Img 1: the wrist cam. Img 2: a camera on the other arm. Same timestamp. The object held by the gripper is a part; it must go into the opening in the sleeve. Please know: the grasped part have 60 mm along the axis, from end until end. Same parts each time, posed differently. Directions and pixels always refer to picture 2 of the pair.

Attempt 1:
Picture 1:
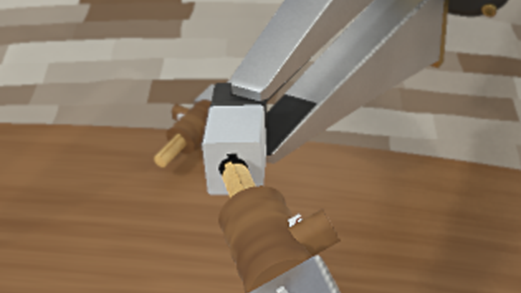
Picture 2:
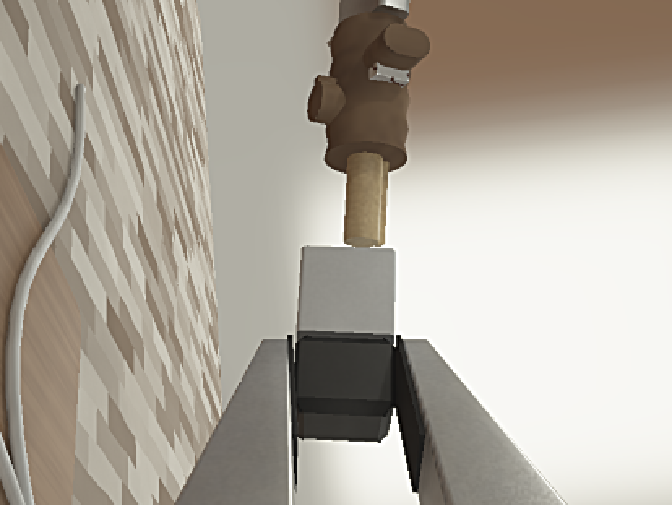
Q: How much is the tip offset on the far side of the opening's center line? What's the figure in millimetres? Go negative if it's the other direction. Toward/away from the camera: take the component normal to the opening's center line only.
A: -0.8
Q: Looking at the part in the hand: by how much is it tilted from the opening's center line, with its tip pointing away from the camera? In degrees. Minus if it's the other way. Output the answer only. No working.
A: 19
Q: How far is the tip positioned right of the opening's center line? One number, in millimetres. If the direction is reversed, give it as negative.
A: 2.1
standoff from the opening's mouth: 4.6 mm

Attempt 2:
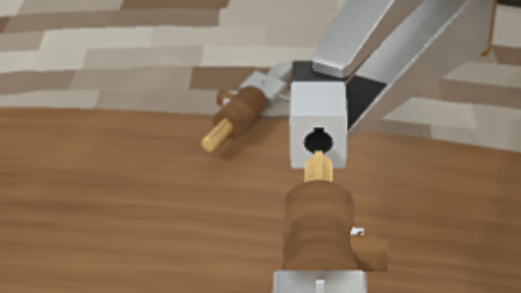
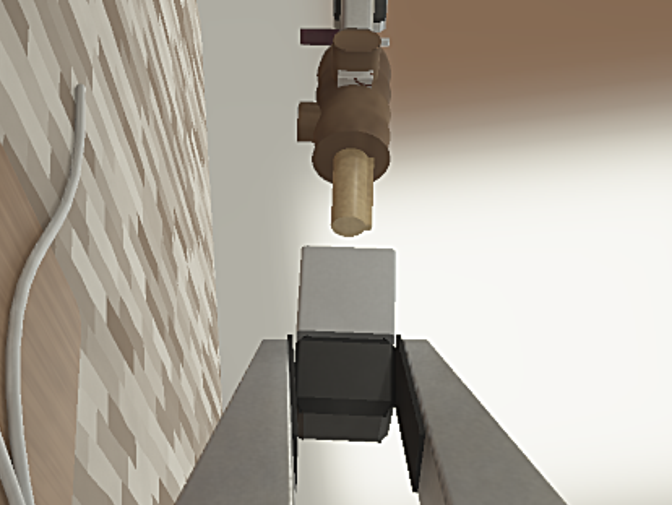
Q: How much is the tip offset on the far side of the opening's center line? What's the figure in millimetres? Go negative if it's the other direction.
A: 0.0
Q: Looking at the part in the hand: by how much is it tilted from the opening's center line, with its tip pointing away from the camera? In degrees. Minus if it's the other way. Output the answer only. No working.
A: 0
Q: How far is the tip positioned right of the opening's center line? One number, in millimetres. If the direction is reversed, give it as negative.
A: 0.0
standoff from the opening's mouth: 8.1 mm
